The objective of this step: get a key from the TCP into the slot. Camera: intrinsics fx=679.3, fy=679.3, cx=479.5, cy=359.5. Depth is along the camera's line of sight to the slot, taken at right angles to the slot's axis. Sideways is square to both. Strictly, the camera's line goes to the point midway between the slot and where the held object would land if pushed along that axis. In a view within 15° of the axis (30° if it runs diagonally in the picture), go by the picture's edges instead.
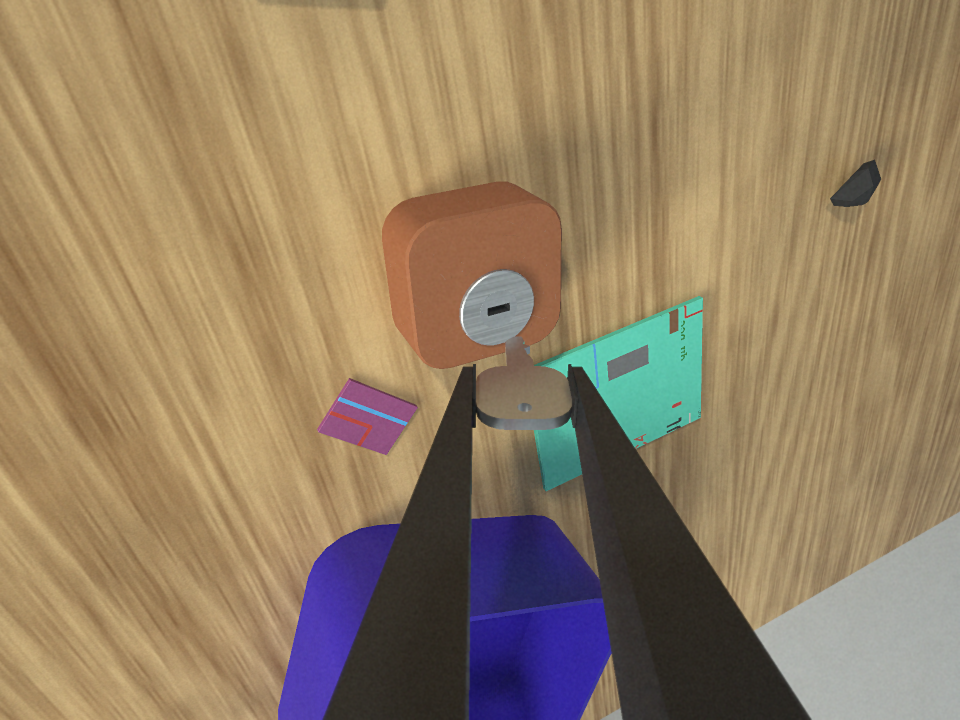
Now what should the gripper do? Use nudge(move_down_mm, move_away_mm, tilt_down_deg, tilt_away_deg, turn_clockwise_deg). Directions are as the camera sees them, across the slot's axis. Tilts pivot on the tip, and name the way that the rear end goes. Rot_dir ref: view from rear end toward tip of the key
nudge(-3.2, -0.3, -19, 16, -3)
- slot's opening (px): (498, 309)
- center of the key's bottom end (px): (517, 340)
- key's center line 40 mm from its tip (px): (524, 412)
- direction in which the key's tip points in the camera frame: [0.00, -0.52, 0.85]
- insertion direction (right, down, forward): [-0.41, -0.46, 0.79]
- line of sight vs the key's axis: 30 degrees
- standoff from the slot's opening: 18.4 mm
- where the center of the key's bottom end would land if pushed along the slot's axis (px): (492, 316)
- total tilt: 25 degrees
